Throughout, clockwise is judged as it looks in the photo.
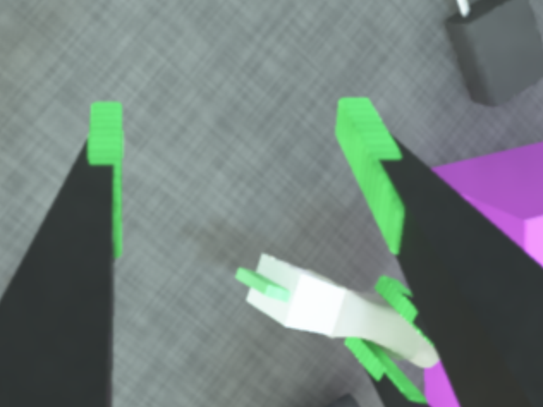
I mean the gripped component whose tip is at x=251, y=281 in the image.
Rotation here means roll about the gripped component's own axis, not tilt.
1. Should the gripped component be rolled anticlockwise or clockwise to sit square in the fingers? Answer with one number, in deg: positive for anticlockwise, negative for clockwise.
-15
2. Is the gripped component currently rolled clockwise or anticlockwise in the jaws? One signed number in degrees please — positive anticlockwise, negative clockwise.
15
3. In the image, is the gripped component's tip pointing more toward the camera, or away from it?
Toward
